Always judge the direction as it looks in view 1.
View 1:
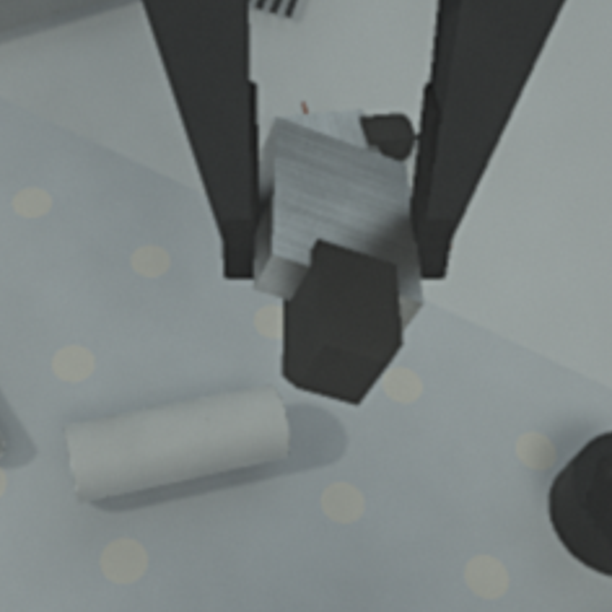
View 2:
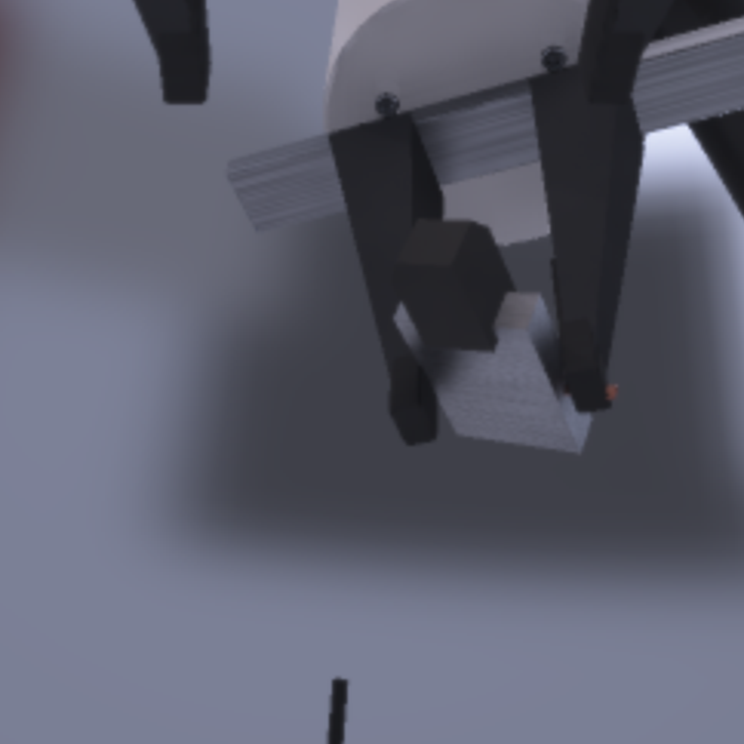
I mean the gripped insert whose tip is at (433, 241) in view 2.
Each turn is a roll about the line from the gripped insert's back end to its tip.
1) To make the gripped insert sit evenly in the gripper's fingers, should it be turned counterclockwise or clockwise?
counterclockwise
